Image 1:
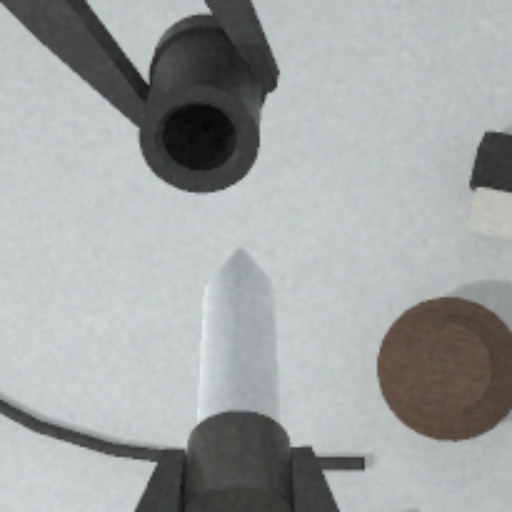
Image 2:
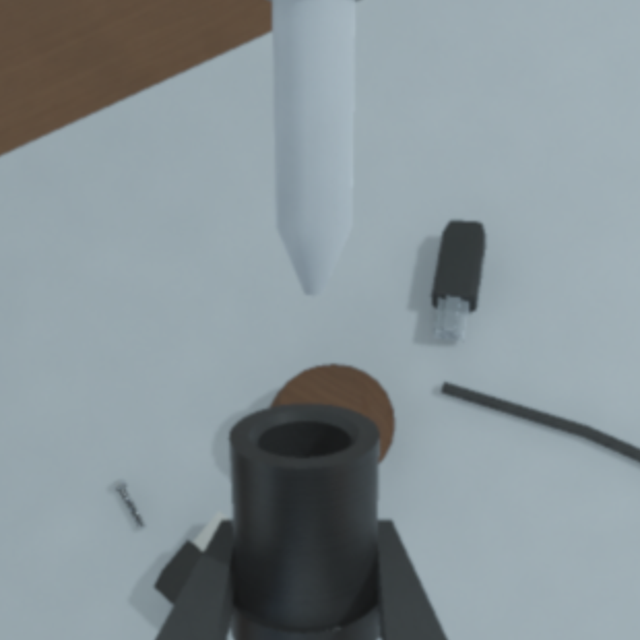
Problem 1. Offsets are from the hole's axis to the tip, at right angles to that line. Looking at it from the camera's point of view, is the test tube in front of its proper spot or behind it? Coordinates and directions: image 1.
behind
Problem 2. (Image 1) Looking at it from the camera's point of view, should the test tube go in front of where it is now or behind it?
front
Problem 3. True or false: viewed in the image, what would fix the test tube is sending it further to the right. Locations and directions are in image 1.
False
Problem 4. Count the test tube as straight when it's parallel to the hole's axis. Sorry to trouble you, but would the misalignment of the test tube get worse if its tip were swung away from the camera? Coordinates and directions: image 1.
No
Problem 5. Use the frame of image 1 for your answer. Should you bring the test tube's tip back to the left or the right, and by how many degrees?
The right, 2°
